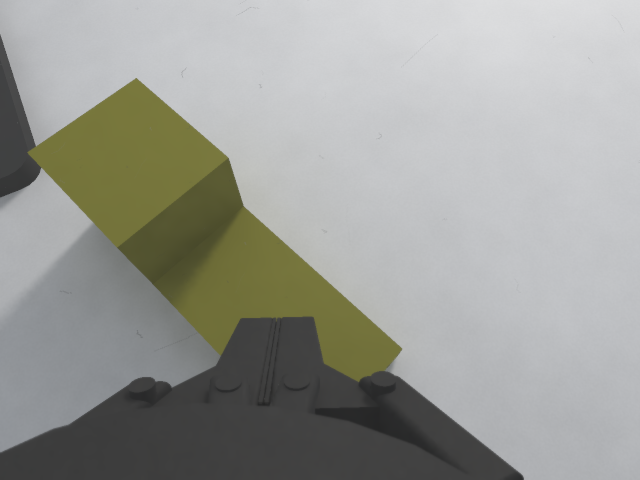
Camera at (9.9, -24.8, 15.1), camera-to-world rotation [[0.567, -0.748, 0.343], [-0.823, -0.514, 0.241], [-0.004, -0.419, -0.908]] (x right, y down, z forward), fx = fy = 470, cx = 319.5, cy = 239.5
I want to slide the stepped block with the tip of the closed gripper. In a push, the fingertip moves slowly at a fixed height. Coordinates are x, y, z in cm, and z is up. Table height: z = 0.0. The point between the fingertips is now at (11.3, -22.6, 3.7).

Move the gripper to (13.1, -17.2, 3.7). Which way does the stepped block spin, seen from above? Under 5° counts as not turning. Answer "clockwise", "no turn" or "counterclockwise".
no turn

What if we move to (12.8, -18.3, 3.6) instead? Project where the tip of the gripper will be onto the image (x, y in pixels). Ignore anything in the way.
(187, 214)

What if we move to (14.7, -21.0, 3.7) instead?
(307, 215)
